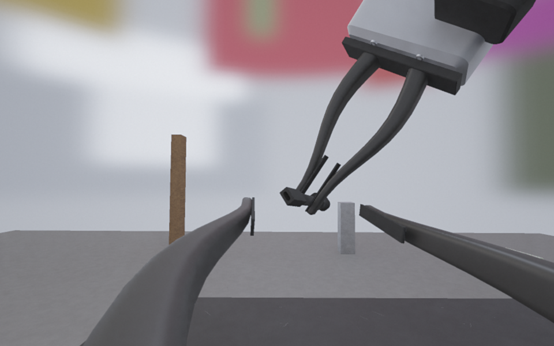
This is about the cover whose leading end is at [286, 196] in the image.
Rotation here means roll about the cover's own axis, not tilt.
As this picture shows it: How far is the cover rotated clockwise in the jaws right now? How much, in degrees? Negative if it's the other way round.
18
